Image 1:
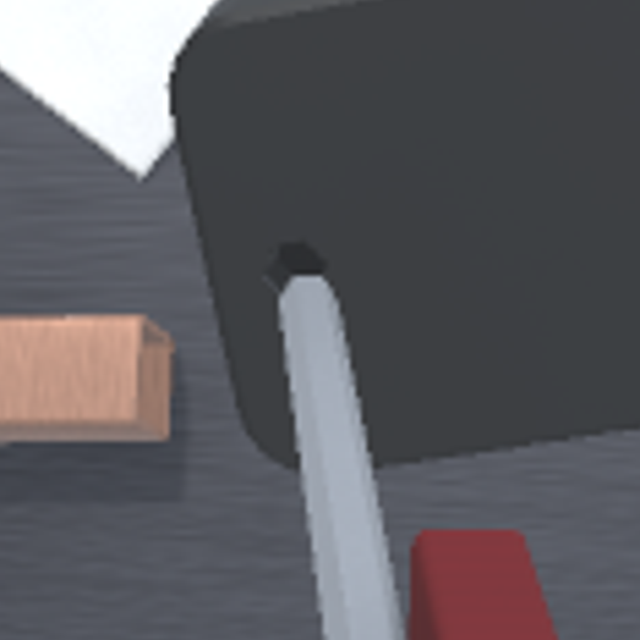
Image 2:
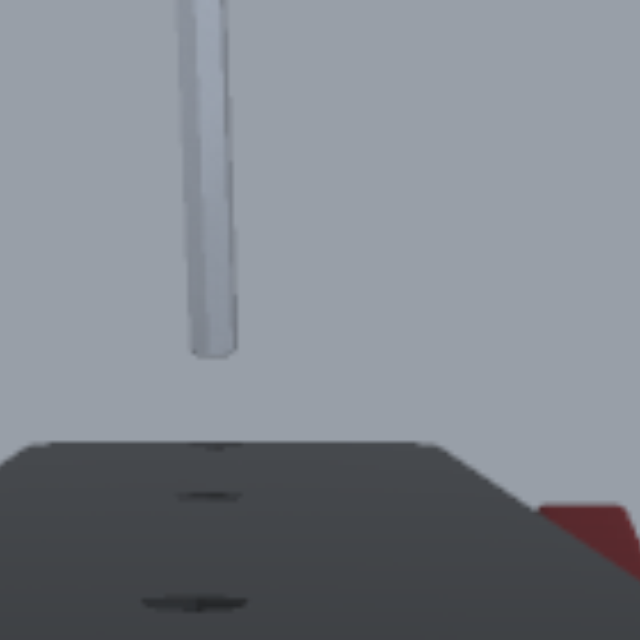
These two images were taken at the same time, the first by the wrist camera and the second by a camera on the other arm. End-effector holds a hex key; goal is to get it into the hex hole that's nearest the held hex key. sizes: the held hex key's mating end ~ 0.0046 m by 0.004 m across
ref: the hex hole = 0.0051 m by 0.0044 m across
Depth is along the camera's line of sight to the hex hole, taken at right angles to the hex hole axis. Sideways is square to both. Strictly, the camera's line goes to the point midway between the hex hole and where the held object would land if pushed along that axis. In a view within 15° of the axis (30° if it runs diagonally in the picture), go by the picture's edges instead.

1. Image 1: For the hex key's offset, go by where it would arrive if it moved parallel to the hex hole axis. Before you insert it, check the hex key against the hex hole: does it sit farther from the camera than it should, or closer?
Closer
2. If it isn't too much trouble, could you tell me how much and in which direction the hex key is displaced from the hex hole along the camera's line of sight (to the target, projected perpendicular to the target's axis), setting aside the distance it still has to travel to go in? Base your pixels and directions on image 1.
1.2 mm toward the camera
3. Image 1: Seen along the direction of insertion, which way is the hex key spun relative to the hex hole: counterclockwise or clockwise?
It's spun clockwise.
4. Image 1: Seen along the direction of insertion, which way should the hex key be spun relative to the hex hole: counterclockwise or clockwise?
It should be spun counterclockwise.
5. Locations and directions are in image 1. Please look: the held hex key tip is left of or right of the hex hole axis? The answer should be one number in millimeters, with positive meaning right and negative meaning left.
+1.8
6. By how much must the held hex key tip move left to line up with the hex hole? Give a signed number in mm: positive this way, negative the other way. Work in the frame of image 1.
+1.8
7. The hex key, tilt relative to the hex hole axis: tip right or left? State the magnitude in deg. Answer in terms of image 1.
9° left
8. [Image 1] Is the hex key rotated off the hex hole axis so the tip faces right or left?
Left
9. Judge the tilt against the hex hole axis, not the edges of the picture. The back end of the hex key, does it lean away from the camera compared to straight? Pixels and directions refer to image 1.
No
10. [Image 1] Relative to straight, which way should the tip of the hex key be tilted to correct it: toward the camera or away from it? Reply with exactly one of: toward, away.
toward
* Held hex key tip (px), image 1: (307, 299)
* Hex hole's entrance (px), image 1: (295, 270)
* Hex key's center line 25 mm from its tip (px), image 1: (326, 407)
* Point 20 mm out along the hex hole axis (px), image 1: (261, 349)
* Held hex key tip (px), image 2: (214, 353)
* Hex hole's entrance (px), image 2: (215, 446)
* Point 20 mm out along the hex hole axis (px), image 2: (215, 228)
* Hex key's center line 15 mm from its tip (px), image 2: (208, 188)
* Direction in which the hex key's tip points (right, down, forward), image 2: [0.04, 0.96, 0.26]
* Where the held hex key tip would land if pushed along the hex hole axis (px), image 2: (214, 447)
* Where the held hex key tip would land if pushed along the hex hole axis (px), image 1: (321, 267)
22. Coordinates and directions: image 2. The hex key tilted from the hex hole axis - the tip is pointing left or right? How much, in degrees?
2° right
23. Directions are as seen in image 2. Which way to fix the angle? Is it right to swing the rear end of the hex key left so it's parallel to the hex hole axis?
No
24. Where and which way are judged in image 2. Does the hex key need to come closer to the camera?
No.
